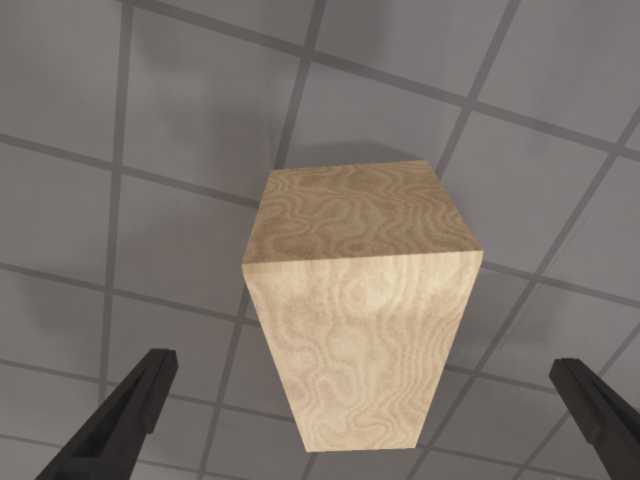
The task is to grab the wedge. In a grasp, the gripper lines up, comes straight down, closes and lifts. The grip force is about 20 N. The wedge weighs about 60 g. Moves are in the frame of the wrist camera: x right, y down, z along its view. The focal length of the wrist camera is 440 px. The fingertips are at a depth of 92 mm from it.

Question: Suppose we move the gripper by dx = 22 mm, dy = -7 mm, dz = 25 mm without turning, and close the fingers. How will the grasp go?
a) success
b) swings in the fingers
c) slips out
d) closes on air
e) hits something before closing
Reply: e

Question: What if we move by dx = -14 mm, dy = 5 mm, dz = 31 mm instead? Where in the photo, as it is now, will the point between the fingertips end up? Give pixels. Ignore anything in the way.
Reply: (301, 349)

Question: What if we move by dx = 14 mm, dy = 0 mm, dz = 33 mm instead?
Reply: (401, 329)

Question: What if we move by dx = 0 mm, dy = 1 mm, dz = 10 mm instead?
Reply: (360, 354)
